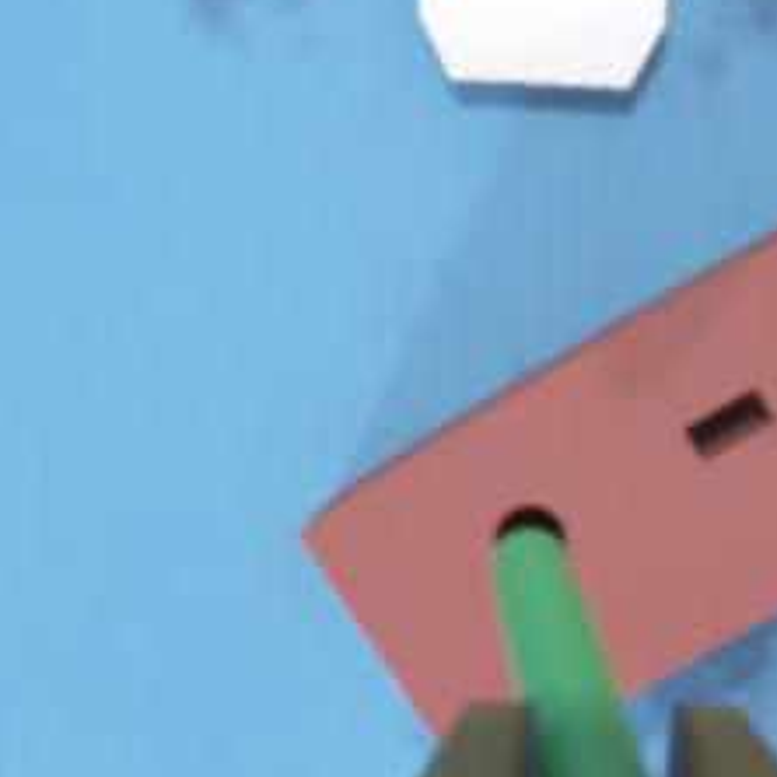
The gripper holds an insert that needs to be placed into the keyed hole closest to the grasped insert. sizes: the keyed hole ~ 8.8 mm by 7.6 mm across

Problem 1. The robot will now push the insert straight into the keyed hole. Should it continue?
Not yet. Tilt the insert's rear end 8° left and 12° toward the top of the picture, pivoting on its tip. Roll it 31° clockwise, as seen from its rear end. Then guide it straight in.
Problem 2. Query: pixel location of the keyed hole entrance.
x=530, y=540
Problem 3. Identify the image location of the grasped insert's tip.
x=528, y=566
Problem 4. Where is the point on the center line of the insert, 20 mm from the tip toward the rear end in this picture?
x=557, y=669
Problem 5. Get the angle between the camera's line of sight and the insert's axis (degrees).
25
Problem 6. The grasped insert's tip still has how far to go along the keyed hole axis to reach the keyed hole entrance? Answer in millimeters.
Unclear when looking along the axis: probably 1 to 15 mm. A look from the side would help.
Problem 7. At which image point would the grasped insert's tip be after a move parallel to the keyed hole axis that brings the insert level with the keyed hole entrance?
x=529, y=541
